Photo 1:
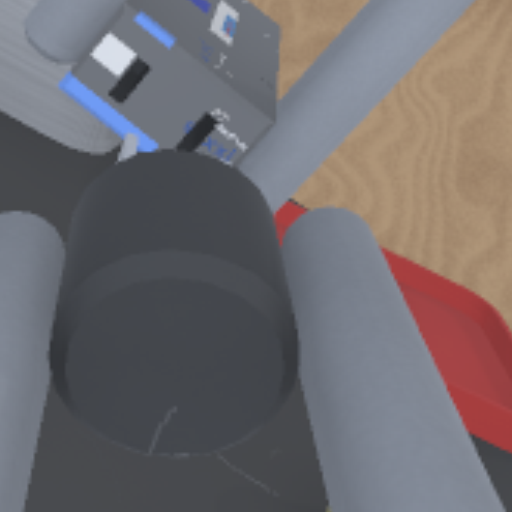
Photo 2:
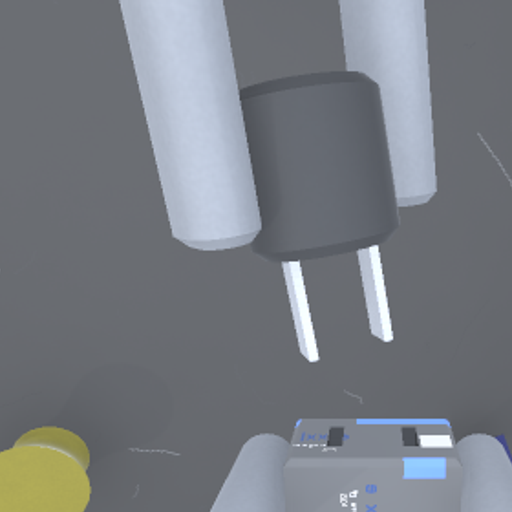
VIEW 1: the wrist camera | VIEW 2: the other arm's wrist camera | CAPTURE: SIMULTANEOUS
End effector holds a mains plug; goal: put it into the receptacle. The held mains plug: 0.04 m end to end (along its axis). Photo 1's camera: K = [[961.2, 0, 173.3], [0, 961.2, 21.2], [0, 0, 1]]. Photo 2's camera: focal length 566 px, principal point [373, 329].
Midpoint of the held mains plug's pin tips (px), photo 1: [171, 166]
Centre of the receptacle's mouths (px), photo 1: [163, 108]
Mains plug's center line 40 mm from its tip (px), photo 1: [174, 368]
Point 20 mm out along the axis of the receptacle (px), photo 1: [142, 156]
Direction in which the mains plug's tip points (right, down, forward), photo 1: [-0.01, -0.32, 0.95]
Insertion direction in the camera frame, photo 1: [0.12, -0.21, 0.97]
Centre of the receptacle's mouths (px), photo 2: [372, 436]
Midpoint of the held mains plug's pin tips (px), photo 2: [346, 347]
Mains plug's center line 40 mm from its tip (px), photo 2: [298, 89]
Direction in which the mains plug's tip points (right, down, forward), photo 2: [0.16, 0.95, 0.27]
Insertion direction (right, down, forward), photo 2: [0.00, 0.96, 0.27]
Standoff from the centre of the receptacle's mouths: 16.0 mm
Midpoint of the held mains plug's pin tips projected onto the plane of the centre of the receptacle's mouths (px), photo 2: [348, 435]
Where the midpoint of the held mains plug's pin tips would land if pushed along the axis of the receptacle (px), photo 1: [185, 127]

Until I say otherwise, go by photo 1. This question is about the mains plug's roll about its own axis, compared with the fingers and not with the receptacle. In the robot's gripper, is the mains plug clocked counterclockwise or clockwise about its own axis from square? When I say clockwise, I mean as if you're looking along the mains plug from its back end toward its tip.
Clockwise

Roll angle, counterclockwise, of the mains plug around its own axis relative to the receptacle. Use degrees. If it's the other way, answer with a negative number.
+20

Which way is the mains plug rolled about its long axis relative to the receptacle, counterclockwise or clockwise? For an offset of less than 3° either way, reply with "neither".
Counterclockwise

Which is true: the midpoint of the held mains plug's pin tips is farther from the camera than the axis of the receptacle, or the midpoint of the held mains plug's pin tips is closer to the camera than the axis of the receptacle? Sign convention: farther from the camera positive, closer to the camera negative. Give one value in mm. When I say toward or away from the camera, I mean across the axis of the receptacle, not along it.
+1.6

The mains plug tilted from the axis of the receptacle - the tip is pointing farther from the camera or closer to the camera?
Closer

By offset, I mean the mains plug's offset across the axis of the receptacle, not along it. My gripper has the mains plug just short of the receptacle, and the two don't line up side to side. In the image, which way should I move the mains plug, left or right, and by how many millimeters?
Left, 4.0 mm

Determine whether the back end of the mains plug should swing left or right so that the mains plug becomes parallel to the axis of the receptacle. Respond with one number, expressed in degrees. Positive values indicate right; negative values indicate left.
-9

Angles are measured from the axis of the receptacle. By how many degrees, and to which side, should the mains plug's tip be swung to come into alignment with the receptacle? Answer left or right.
9 degrees, right
